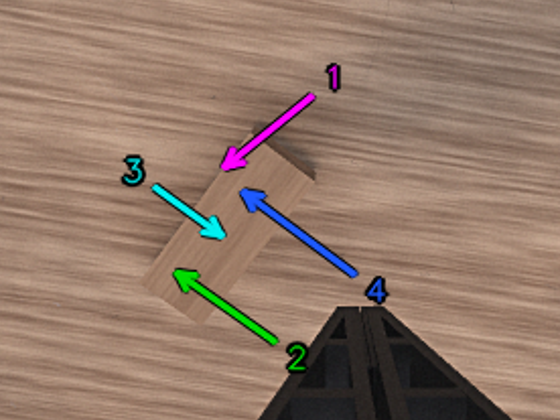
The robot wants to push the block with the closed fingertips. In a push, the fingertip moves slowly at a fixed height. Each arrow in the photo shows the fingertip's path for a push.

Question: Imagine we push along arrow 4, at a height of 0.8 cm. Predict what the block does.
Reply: It slides, and turns counterclockwise by about 35° (seen from above).

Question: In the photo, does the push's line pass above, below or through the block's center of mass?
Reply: Above it

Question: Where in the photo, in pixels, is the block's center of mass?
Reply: [228, 226]

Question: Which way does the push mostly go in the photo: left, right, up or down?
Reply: left

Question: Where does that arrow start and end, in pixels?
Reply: From [353, 273] to [244, 192]
